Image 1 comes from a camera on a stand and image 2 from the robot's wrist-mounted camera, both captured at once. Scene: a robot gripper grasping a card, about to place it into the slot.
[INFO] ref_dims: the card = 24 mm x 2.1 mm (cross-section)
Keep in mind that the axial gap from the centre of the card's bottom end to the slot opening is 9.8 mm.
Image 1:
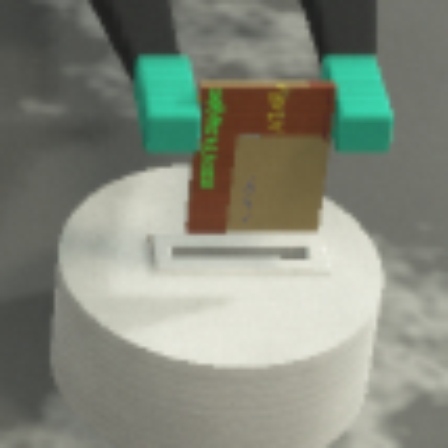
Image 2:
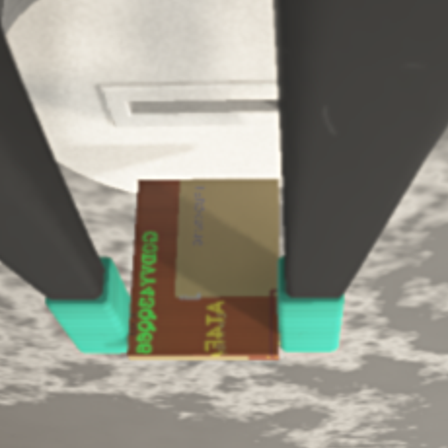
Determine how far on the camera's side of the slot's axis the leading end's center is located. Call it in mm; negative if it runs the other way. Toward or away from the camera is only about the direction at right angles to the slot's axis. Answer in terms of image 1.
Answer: 6.1
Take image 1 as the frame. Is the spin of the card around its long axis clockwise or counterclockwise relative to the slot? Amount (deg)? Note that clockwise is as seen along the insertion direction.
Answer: 0 degrees
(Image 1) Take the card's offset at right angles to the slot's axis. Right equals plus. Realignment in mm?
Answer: -1.6 mm
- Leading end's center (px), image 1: (251, 230)
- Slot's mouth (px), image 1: (240, 251)
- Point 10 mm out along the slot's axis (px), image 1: (245, 208)
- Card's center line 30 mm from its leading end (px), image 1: (267, 93)
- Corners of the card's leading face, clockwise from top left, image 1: (184, 227), (316, 226), (318, 233), (186, 234)
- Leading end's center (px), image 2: (209, 181)
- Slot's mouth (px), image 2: (204, 108)
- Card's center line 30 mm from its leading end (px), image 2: (203, 346)
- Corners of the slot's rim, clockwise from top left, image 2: (126, 103), (281, 100), (281, 113), (130, 116)
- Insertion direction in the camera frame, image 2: [0.00, -0.96, 0.27]
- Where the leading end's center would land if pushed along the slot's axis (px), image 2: (210, 131)
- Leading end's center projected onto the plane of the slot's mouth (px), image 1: (246, 272)
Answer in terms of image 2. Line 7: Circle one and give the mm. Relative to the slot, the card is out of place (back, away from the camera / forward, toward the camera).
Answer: Back, away from the camera, 6.3 mm
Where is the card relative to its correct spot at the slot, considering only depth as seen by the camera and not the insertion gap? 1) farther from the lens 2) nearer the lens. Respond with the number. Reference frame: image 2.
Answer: 1
